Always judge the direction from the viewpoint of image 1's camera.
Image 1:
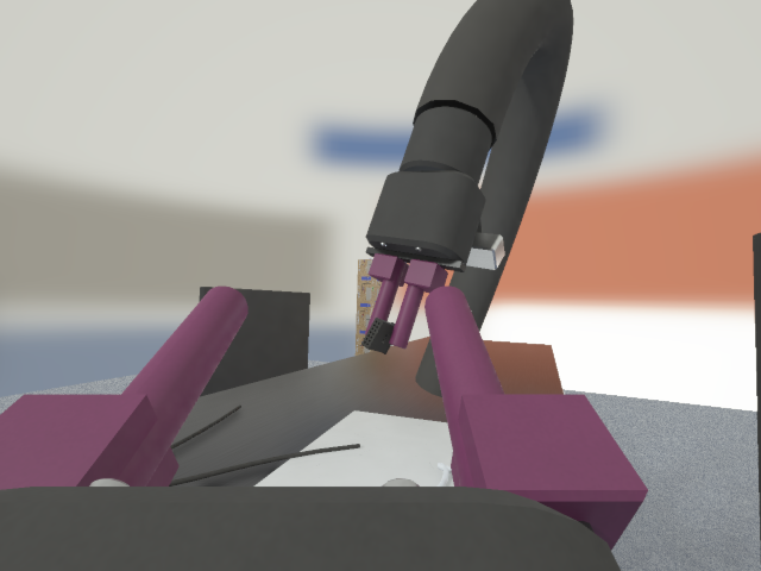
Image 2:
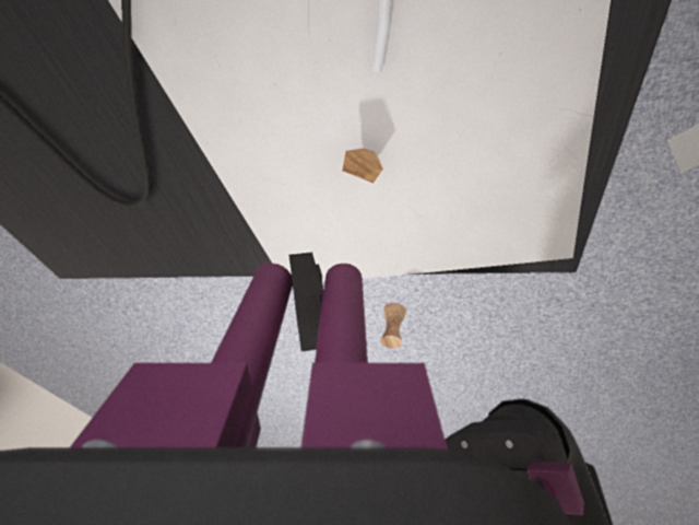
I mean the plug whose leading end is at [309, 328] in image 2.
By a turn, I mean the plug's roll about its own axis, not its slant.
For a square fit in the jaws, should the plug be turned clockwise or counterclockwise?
counterclockwise
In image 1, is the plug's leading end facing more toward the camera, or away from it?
toward
